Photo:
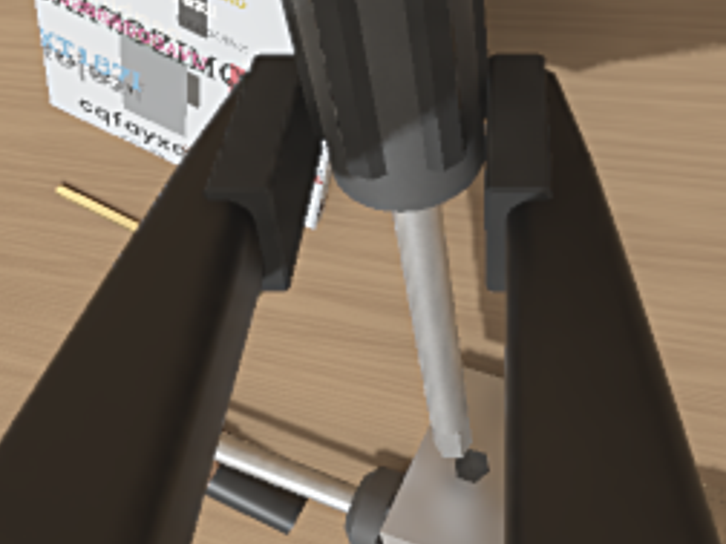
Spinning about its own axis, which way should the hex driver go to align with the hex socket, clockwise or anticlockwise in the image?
It should go clockwise.
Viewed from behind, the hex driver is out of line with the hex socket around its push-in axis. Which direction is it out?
Counterclockwise
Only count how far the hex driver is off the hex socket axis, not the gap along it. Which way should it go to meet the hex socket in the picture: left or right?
Right
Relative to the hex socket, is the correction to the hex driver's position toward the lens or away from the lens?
Toward the lens
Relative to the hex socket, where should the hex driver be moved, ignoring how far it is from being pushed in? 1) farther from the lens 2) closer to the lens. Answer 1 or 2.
2
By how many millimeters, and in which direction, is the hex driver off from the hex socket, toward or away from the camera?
1.4 mm away from the camera
